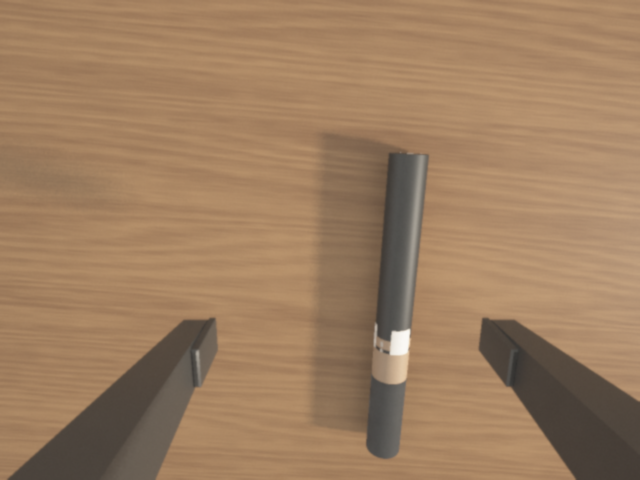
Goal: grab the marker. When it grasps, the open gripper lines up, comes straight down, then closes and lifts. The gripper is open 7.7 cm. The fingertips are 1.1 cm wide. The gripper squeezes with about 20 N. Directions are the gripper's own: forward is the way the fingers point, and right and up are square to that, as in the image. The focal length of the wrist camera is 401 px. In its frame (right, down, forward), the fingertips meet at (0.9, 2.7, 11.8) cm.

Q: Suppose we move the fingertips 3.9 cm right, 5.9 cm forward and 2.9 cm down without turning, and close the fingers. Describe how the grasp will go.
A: It's held firmly, and lifts cleanly.

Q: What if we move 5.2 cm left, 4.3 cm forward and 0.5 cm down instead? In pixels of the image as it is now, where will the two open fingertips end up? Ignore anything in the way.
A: (113, 292) and (307, 293)

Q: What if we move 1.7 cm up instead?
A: (213, 278) and (485, 279)
